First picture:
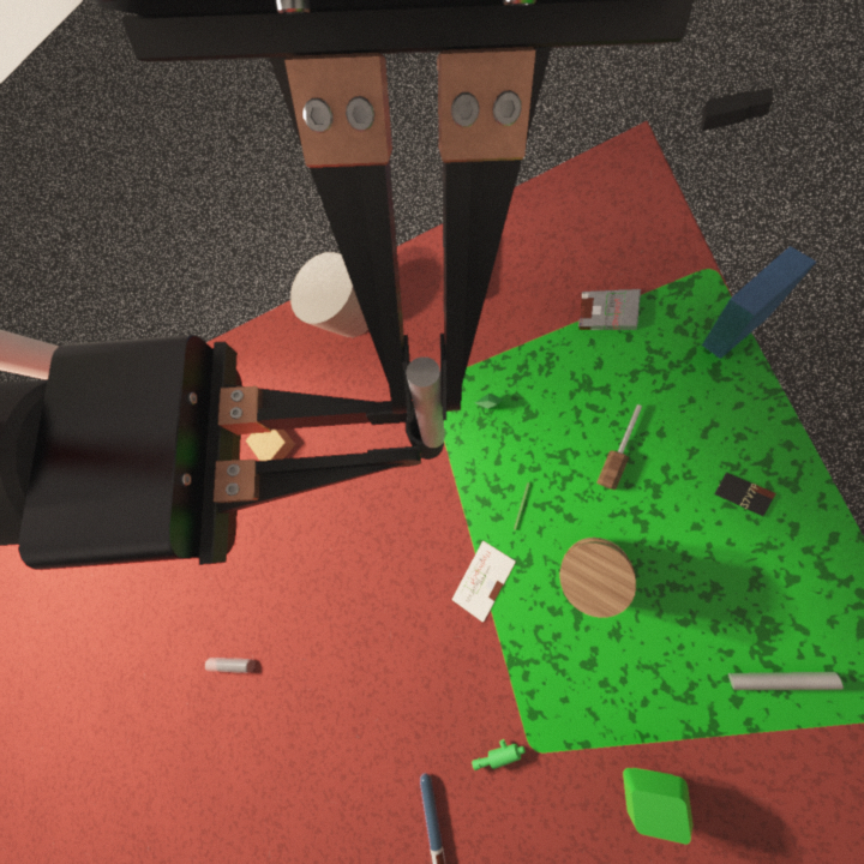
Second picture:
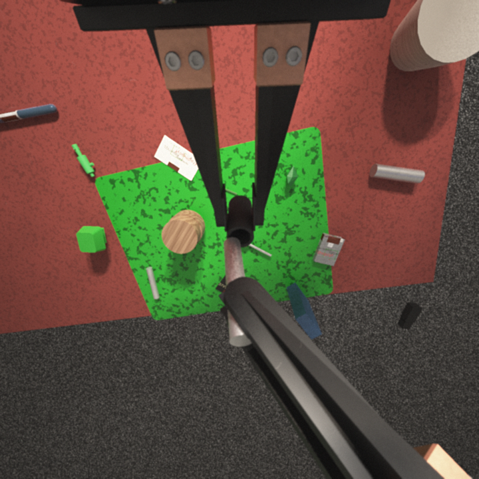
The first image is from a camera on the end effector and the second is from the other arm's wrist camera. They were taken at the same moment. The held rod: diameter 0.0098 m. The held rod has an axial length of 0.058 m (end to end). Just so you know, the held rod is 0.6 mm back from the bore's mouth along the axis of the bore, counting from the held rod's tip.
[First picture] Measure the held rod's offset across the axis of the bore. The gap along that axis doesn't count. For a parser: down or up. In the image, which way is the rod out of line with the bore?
down

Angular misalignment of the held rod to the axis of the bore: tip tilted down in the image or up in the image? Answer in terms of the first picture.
down

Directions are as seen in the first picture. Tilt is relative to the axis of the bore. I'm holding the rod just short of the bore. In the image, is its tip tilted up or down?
Down

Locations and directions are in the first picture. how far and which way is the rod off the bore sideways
4.3 mm right
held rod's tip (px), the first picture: [433, 436]
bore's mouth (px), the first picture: [423, 426]
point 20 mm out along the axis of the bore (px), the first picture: [419, 412]
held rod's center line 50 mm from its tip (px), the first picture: [425, 384]
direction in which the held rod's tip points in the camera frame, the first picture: [0.05, 0.33, 0.94]
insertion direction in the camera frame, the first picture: [0.05, 0.24, 0.97]
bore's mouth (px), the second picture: [240, 237]
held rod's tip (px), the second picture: [231, 243]
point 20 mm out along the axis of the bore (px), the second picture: [240, 262]
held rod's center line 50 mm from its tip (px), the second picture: [239, 321]
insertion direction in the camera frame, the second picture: [0.00, -0.65, 0.76]
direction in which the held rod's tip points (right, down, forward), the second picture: [-0.09, -0.65, 0.76]
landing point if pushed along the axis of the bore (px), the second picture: [231, 242]
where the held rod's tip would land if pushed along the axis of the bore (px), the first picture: [433, 437]

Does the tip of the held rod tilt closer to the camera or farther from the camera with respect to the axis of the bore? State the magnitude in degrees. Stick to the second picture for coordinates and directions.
0°

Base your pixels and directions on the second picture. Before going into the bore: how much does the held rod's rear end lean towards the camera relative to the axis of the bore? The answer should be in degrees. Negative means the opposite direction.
0

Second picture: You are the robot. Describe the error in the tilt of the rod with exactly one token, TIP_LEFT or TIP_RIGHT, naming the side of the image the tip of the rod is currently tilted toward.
TIP_LEFT
